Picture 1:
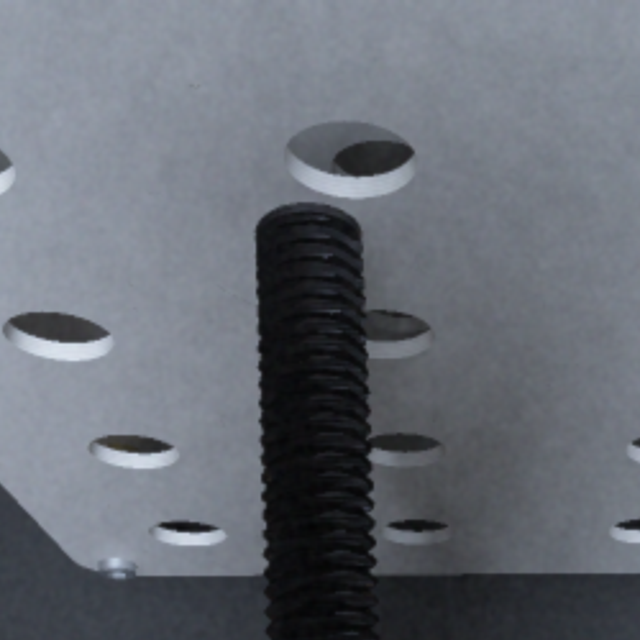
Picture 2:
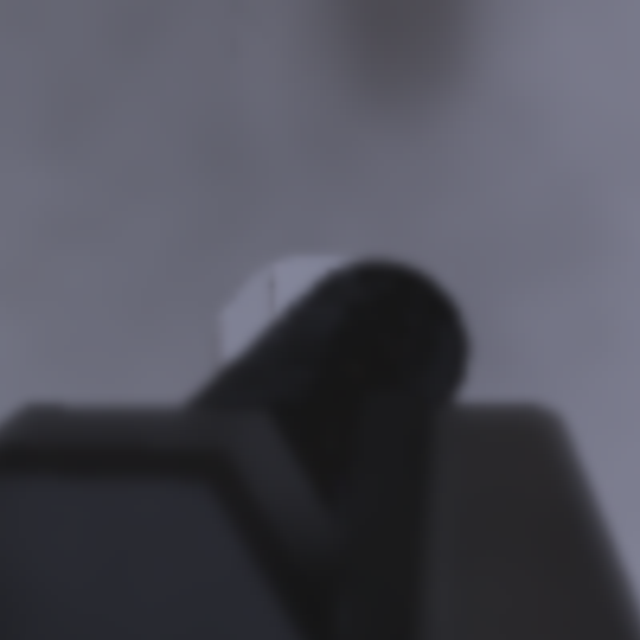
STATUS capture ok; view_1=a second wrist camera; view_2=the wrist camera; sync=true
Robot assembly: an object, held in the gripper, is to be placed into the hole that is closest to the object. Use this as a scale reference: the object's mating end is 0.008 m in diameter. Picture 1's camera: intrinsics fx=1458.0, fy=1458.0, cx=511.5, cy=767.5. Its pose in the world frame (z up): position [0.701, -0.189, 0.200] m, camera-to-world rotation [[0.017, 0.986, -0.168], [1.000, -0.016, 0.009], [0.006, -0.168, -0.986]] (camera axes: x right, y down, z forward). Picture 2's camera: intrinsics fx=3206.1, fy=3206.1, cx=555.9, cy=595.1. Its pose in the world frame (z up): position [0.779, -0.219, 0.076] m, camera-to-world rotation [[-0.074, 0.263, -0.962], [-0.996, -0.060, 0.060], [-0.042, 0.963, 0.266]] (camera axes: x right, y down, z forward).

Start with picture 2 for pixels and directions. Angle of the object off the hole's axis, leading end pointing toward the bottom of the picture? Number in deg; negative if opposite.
0

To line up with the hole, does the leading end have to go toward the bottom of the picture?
yes

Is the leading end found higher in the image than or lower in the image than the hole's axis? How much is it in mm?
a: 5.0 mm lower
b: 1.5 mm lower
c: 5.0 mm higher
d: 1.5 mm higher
d

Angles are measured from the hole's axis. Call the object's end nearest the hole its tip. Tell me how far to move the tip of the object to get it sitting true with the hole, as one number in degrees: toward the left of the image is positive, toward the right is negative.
3°
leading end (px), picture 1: (308, 229)
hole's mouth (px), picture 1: (350, 161)
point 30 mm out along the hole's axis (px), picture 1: (346, 561)
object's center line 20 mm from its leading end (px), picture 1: (317, 491)
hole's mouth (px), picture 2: (320, 361)
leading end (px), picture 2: (381, 347)
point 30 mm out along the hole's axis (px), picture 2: (204, 526)
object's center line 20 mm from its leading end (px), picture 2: (291, 449)
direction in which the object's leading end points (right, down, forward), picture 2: [0.11, -0.26, 0.96]
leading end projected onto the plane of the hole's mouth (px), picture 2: (393, 328)
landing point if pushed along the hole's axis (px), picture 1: (309, 174)

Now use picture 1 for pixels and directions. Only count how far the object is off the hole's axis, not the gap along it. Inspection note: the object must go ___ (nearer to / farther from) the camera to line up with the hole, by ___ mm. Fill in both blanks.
Nearer to, 2.1 mm

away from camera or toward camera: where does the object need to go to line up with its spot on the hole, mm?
toward camera, 2.1 mm
